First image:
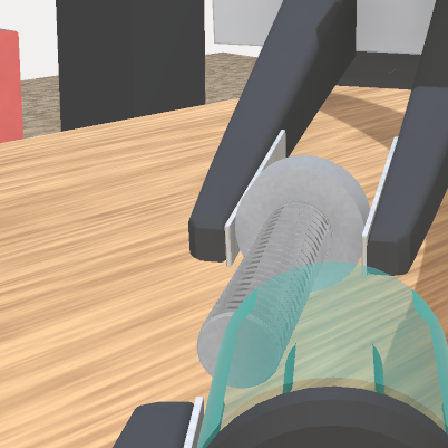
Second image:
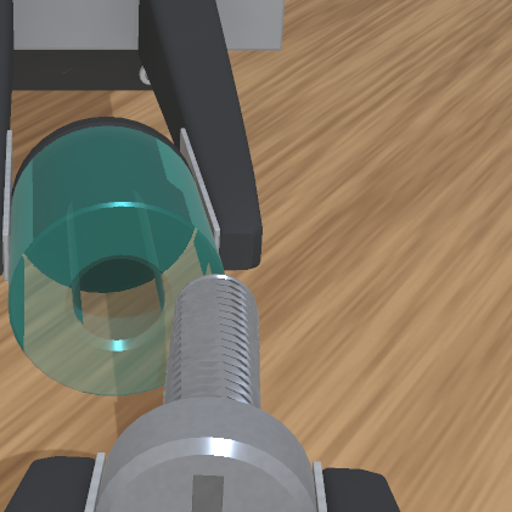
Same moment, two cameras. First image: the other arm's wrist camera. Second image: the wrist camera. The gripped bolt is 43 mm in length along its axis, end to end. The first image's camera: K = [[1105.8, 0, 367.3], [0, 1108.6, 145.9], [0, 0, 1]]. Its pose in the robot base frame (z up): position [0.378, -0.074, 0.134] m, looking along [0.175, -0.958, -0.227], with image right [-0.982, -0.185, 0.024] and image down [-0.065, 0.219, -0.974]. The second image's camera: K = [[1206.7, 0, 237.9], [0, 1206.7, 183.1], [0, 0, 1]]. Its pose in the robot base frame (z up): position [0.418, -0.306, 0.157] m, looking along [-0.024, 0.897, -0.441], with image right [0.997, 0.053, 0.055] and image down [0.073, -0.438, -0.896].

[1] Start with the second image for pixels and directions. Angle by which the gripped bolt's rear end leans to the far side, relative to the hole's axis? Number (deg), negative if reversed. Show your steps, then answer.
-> If it were straight, the gripped bolt would be seen about 30° from end-on
It's seen about 27° from end-on
Its rear end leans 30 - 27 = 3° to the near side, so its tip points to the far side
Answer: -3
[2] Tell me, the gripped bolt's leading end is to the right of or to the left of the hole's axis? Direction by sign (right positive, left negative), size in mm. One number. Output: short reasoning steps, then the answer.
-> Tip at [216, 310], hole at [119, 303]
Gap along the axis ≈ 2.9 mm
Pushed straight in, it lands at [212, 298]
Its miss has a component of 92.0 px right
Scale that way ≈ 8.49 px/mm
Offset = 92.0 / 8.49 = 10.8 mm
Answer: 10.8
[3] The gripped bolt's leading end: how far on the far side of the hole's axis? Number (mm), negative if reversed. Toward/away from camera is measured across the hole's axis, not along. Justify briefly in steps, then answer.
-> The second image: tip at [216, 310], hole at [119, 303]
The first image: tip at [237, 352], hole at [334, 367]
Let g be the gap along the axis, d the offset away from the second image's camera, and s the offset to the right in the second image
s ≈ 10.8 mm
In the second image it looks 2.5 mm out along the axis: 0.48 g + 0.88 d - 0.07 s = 2.5
In the first image it looks 1.7 mm out along the axis: 0.47 g - 0.86 d + 0.19 s = 1.7
Solving: g = 3.0 mm, d = 2.1 mm
Answer: 2.1
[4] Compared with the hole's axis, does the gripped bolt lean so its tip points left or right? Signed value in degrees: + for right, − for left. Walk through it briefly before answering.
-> Tip at [216, 310]
30 mm back along its center line: [209, 455]
If it were straight, that would be at [261, 463]
The difference has a component of 49.5 px left
At about 10.68 px/mm, that's 49.5 / 10.68 = 4.6 mm
Its rear end leans asin(4.6 / 30) = 9° that way, so its tip points right
Answer: 9
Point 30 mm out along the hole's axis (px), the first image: [335, 262]
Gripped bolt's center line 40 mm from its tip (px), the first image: [305, 219]
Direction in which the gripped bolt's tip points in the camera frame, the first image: [-0.14, 0.31, -0.94]
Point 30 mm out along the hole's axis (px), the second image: [141, 453]
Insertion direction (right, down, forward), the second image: [-0.16, -0.38, 0.91]
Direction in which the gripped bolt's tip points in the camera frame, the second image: [0.00, -0.36, 0.93]
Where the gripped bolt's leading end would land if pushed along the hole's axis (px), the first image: [234, 364]
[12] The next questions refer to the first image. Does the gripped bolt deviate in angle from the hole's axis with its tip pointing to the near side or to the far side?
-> Far side
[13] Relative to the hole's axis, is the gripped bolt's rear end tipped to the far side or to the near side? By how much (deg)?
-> Near side, 3°
